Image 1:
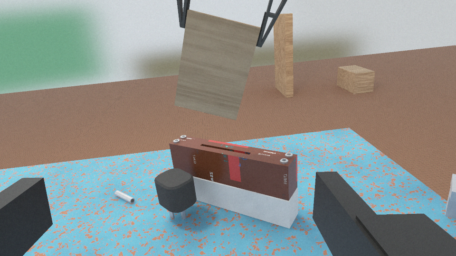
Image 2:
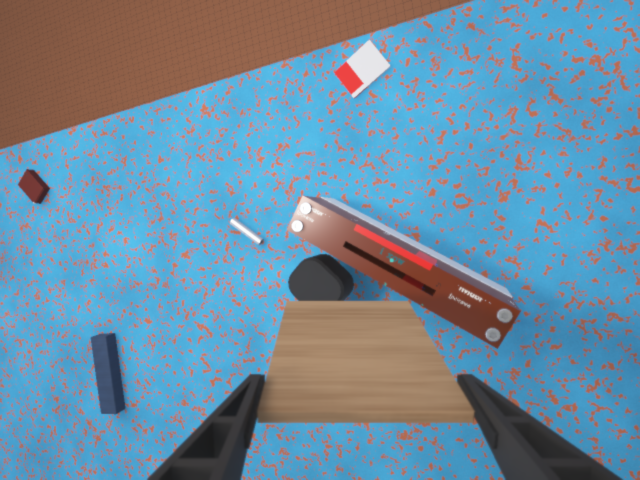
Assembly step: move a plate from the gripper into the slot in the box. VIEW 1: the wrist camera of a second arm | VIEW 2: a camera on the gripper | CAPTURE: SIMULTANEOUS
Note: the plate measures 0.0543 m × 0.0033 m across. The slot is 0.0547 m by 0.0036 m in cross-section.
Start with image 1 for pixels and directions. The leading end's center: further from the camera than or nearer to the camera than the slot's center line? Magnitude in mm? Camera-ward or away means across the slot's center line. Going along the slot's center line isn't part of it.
10 mm nearer
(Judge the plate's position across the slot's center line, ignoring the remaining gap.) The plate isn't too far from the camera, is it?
No, it isn't.
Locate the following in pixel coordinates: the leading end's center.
[205, 112]
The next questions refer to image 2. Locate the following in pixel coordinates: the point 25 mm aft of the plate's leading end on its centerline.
[351, 327]
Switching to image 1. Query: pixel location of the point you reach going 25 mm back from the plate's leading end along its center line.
[210, 85]
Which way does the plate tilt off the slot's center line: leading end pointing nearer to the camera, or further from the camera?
Further
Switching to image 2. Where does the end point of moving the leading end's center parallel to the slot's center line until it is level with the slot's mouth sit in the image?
[366, 287]
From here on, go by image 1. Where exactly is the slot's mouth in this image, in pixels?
[224, 149]
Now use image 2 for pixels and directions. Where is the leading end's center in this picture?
[347, 304]
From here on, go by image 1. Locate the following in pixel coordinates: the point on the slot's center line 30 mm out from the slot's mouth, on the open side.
[221, 119]
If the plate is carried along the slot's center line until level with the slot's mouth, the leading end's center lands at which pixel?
[210, 155]
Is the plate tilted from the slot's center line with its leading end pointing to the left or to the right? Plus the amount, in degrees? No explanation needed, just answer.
17° left
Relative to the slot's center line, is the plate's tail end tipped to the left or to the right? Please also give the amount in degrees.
17° right
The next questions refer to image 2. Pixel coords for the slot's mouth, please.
[387, 267]
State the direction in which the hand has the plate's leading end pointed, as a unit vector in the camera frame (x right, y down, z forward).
[0.00, -0.19, 0.98]
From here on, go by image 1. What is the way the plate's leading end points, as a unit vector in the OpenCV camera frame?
[-0.21, 0.84, 0.50]
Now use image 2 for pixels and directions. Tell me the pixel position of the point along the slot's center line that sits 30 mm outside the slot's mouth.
[377, 276]
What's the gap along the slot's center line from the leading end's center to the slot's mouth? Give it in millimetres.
42 mm
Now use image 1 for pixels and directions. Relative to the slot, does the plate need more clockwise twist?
Yes.
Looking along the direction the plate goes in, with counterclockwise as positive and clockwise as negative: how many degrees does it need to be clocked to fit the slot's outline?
-26°
